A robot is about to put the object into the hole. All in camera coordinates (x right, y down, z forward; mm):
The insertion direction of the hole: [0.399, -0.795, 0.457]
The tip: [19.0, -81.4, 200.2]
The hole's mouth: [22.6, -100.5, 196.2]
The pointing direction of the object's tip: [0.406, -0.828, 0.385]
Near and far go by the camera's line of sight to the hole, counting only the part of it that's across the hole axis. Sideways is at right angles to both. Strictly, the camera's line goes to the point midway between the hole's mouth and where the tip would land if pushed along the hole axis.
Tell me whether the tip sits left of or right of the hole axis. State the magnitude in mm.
7.3 mm right
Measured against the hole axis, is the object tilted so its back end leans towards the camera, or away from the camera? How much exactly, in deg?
4.4° away
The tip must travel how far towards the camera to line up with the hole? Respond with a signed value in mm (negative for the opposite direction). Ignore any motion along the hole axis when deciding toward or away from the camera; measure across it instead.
+11.0
